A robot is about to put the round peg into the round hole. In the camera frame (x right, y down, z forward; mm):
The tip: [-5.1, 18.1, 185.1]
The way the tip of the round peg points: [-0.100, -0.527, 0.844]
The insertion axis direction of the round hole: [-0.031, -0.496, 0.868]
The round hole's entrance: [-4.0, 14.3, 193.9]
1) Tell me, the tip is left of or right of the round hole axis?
left

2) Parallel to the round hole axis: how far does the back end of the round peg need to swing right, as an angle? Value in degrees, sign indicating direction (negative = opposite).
-4

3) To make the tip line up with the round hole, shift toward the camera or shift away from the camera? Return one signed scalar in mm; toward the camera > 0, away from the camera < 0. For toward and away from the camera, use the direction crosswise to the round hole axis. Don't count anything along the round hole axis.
-1.0

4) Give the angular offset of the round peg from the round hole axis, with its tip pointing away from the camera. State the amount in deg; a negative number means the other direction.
-2
